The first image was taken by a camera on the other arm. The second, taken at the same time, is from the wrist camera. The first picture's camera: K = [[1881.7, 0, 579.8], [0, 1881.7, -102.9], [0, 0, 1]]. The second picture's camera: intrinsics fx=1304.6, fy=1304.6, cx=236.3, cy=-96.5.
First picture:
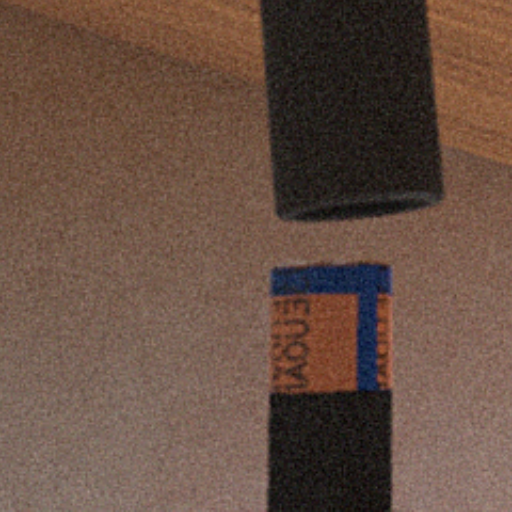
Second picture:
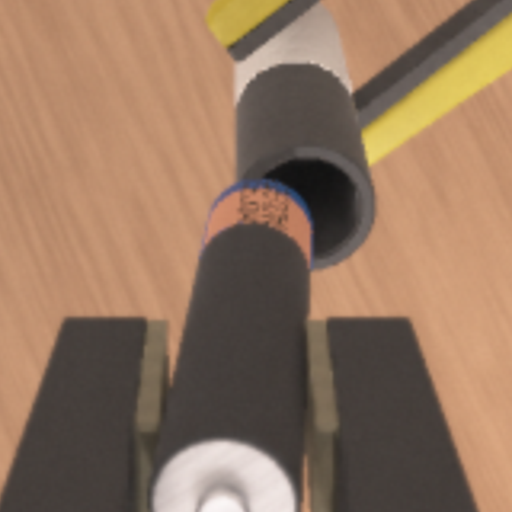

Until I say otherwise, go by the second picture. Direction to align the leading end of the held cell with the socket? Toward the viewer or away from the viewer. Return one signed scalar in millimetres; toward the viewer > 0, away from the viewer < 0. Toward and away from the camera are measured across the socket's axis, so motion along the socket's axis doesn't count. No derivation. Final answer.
-0.5
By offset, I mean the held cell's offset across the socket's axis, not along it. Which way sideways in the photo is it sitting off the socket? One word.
left
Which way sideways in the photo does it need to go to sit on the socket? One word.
right
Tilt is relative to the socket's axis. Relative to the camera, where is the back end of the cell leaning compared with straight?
Toward the camera
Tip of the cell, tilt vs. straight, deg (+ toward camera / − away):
-3.5°
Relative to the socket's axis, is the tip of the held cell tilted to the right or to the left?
right
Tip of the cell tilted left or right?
Right
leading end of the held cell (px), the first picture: [331, 264]
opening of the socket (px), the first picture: [361, 210]
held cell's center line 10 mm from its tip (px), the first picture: [330, 383]
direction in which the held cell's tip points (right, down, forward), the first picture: [-0.03, -0.97, 0.25]
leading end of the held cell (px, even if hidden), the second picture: [259, 226]
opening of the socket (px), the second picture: [305, 209]
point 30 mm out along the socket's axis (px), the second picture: [324, 382]
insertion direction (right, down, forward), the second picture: [0.00, -0.24, 0.97]
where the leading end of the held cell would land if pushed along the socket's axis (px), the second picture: [259, 207]
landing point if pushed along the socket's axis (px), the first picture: [327, 218]
